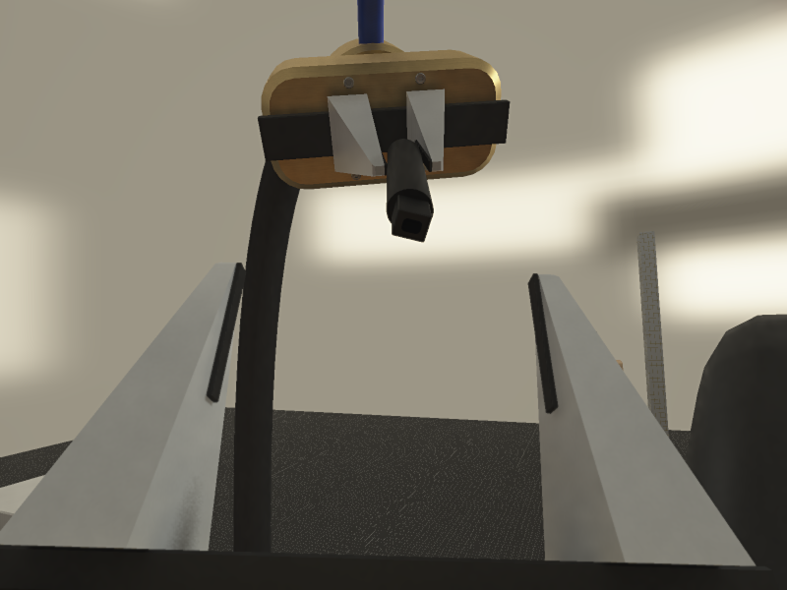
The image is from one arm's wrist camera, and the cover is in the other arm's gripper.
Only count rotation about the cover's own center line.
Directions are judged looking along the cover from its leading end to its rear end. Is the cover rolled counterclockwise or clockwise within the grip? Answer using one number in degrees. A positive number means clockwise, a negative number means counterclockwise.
+17
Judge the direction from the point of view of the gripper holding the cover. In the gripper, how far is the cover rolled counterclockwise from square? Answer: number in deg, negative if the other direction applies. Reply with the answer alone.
+17
